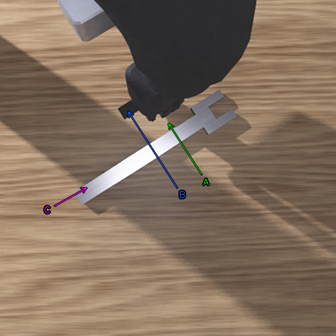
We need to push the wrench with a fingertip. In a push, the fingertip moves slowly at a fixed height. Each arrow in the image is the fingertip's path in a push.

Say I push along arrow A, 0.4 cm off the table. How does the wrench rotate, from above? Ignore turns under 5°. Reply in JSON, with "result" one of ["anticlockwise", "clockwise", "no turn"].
{"result": "anticlockwise"}
